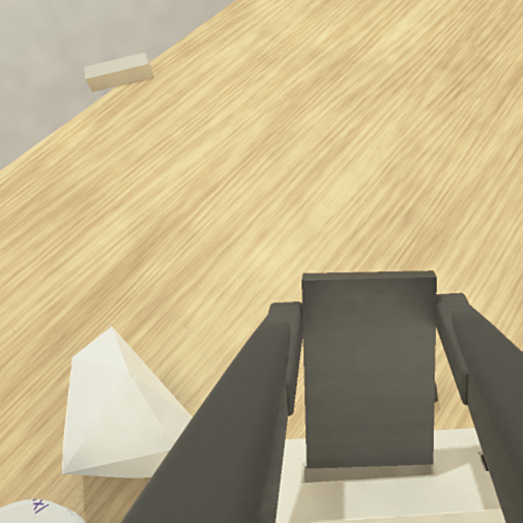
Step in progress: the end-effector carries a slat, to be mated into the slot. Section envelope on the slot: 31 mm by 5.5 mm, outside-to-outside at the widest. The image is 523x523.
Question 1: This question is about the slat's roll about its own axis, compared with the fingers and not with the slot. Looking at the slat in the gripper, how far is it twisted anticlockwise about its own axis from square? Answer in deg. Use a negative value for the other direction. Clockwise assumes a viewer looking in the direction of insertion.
0
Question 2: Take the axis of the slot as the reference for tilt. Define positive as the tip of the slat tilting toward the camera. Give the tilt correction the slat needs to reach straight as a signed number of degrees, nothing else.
-2
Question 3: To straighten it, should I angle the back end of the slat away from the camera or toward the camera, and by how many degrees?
Toward the camera, 2 degrees
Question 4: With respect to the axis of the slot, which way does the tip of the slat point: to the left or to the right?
left
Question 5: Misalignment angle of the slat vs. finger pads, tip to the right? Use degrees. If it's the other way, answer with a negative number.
-2
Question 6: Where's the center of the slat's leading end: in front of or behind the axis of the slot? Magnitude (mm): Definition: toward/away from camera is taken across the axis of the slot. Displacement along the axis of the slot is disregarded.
2 mm in front
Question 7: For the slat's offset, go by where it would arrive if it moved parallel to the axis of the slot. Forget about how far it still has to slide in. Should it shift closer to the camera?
No
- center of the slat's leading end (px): (369, 461)
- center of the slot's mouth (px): (368, 468)
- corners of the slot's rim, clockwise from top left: (304, 464), (430, 456), (434, 472), (303, 481)
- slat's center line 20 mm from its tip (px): (369, 383)
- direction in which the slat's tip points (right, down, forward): [0.01, 0.98, 0.18]
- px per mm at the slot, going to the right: 4.2
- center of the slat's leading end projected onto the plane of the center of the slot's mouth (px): (370, 475)
